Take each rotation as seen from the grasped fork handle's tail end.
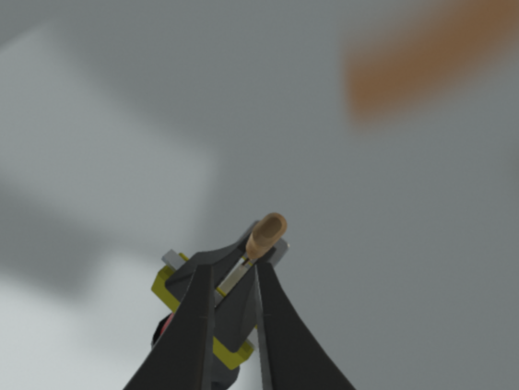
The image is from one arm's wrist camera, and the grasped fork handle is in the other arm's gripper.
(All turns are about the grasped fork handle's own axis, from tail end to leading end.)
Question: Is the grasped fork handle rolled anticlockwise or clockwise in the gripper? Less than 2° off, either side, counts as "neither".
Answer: Anticlockwise
